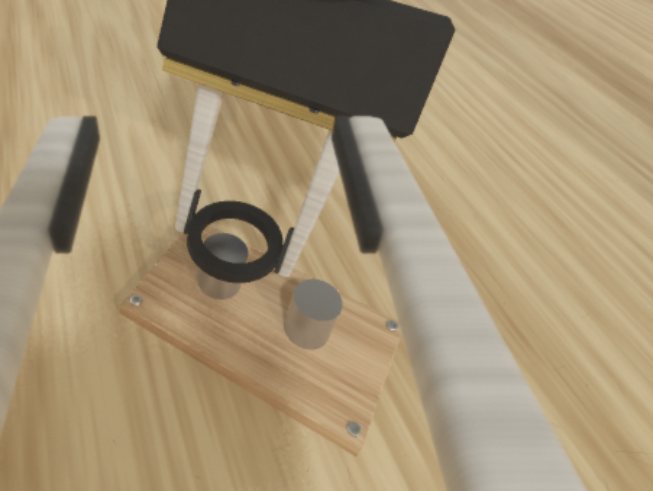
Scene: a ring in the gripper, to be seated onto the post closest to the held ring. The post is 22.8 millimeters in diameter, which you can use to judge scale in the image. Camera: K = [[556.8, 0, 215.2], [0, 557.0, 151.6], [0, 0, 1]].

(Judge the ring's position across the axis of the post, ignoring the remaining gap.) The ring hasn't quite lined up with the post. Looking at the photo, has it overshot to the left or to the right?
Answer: It has overshot to the right.
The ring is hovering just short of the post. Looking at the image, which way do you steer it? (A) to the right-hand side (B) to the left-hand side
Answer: B
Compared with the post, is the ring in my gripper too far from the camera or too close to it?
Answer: It's too close to the camera.
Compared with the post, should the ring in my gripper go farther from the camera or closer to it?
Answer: It should go farther from the camera.
